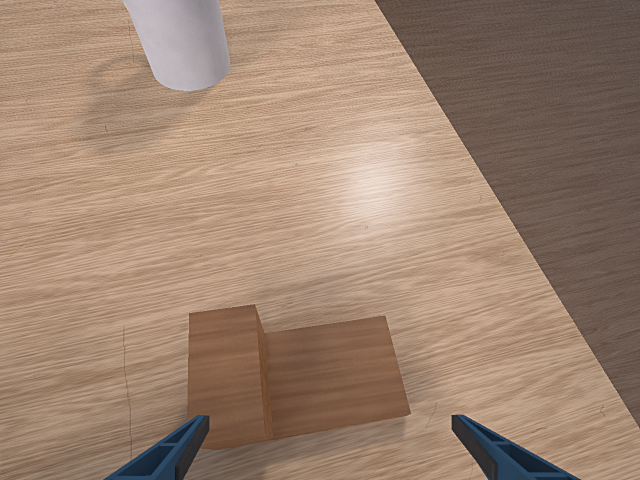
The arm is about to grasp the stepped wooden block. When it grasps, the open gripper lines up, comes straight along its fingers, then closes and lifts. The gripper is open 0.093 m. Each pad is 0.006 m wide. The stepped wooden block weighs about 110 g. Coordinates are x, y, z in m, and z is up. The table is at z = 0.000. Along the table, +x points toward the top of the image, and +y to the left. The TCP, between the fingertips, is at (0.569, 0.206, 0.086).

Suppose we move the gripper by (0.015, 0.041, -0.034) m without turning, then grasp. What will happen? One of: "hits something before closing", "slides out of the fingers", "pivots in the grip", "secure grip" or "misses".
secure grip

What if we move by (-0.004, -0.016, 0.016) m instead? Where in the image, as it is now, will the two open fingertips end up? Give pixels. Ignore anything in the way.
(244, 432) and (513, 431)

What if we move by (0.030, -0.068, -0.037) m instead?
(367, 365) and (544, 365)
